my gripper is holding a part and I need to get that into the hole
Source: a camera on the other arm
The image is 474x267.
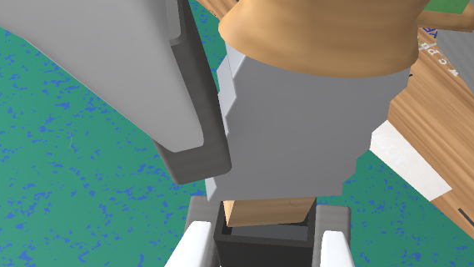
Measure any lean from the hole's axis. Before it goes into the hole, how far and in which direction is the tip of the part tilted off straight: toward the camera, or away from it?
2° away from the camera
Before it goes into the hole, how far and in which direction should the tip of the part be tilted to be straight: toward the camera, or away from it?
2° toward the camera
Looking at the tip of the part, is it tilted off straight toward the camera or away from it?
Away
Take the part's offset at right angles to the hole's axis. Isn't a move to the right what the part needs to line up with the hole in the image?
Yes
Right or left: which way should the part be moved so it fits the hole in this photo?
right
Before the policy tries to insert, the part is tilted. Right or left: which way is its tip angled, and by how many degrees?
Left, 13 degrees
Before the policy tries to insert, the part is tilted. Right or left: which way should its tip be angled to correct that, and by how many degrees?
Right, 13 degrees
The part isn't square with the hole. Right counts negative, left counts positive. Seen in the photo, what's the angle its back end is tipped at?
-13°
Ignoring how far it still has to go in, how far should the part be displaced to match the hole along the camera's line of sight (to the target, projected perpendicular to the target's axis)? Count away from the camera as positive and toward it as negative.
+1.4 mm
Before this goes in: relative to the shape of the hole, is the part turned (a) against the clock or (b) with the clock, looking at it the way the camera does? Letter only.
a
